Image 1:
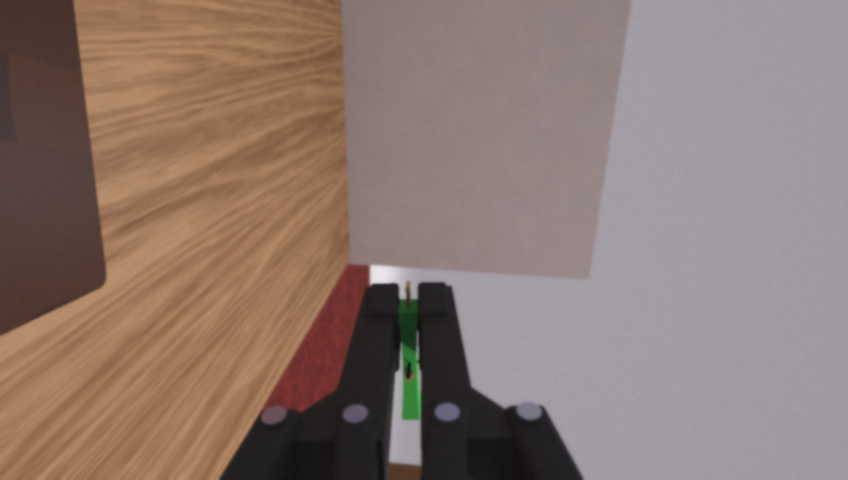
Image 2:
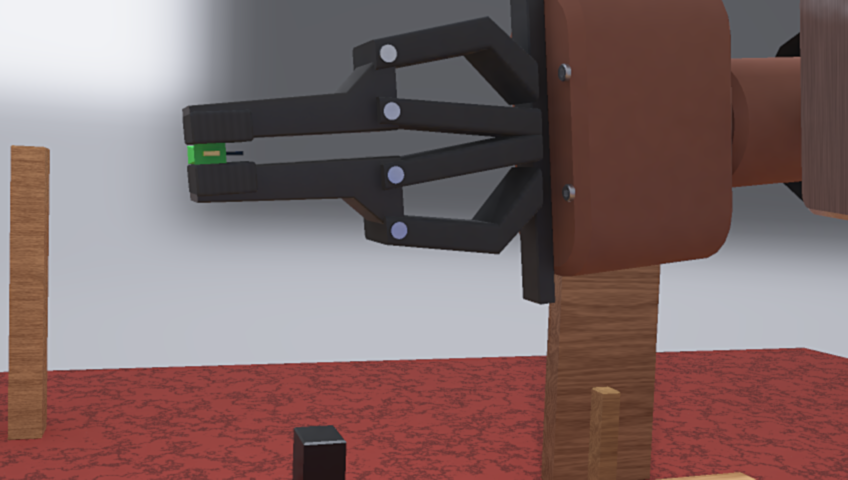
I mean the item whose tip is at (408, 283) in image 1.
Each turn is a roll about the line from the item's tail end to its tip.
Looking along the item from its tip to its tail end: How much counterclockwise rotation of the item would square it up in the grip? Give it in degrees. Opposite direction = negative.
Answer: +2
